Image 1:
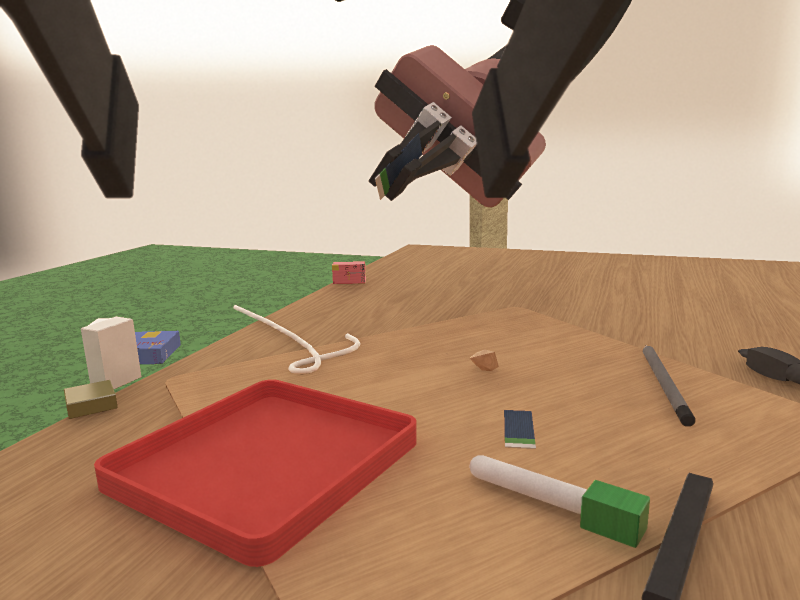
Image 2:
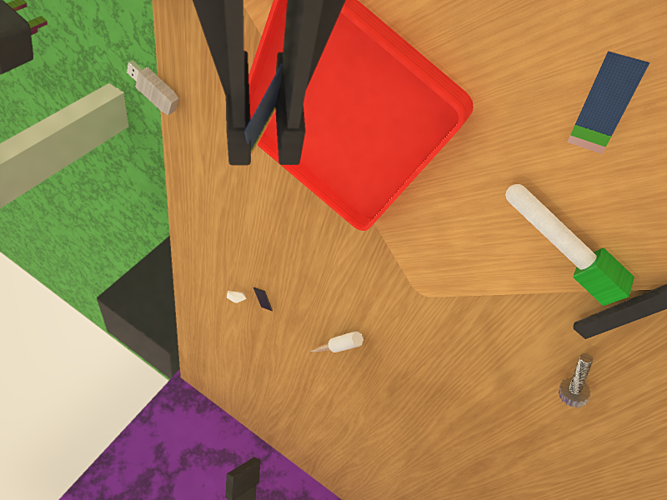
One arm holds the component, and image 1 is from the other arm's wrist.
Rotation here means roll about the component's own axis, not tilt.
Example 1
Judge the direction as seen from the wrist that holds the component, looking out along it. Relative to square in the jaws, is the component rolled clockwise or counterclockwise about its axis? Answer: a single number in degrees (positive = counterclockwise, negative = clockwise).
-30
